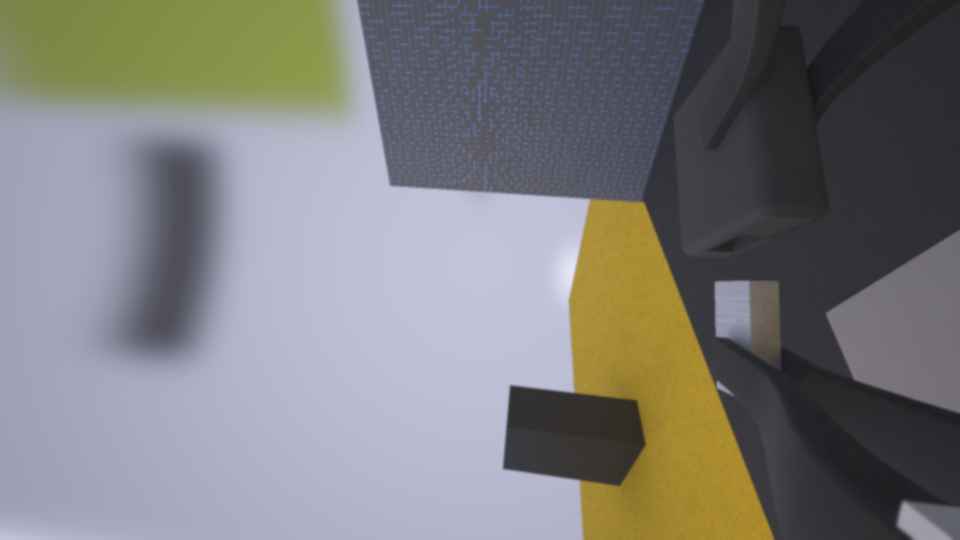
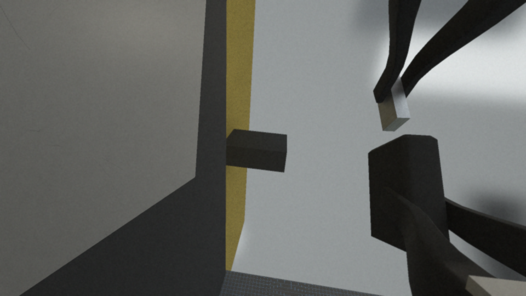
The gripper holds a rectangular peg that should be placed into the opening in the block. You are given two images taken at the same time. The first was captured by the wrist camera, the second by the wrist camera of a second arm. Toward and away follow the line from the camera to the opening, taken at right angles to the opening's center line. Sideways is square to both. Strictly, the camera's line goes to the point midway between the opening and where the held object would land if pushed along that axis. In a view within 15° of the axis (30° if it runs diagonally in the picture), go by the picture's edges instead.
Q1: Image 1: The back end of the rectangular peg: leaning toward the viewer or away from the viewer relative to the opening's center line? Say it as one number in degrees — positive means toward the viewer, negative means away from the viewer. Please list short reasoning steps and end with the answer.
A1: If it were straight, the rectangular peg would be seen about 79° from end-on
It's seen about 88° from end-on
Its back end leans 88 - 79 = 9° away from the viewer, so its tip points toward the viewer
Final answer: -9
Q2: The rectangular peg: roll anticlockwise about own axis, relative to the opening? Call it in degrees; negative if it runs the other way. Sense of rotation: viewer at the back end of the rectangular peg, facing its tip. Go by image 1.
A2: 1
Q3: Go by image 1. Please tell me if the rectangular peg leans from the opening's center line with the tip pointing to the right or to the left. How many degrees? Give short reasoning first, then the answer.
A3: Tip at (744, 281)
10 mm back along its center line: (745, 320)
If it were straight, that would be at (748, 320)
The difference has a component of 3.0 px to the left
At about 4.81 px/mm, that's 3.0 / 4.81 = 0.6 mm
Its back end leans asin(0.6 / 10) = 3° that way, so its tip points to the right
Final answer: 3° right
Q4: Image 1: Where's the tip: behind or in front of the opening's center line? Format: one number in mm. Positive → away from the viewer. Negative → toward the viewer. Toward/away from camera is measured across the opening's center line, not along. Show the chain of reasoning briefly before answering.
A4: Image 1: tip at (744, 281), opening at (736, 244)
Image 2: tip at (395, 124), opening at (393, 145)
Let g be the gap along the axis, d the offset away from image 1's camera, and s the offset to the right in image 1
s ≈ 0.9 mm
In image 1 it looks 9.9 mm out along the axis: 0.96 g + 0.26 d = 9.9
In image 2 it looks 1.8 mm across the axis (right is positive): -0.87 d - 0.5 s = 1.8
Solving: g = 11.0 mm, d = -2.6 mm
Final answer: -2.6
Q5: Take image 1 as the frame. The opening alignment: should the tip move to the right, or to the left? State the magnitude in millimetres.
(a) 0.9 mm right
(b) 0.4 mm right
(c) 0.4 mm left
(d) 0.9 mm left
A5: d
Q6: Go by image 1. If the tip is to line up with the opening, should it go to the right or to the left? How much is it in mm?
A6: 0.9 mm left
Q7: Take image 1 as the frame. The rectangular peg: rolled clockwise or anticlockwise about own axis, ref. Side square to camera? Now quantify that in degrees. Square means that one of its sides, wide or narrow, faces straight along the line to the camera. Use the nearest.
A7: 31° clockwise
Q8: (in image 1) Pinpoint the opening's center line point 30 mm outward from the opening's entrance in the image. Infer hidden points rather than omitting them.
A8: (747, 357)
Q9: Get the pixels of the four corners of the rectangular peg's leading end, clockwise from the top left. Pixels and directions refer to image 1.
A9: (714, 281), (749, 280), (778, 281), (739, 282)
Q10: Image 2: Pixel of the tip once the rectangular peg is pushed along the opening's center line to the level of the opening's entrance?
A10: (397, 144)
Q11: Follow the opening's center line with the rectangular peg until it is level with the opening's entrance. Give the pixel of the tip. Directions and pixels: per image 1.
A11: (739, 241)
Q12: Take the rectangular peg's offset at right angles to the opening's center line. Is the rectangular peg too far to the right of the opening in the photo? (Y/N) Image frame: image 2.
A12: Y
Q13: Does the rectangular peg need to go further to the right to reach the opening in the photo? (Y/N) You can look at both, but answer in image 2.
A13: N
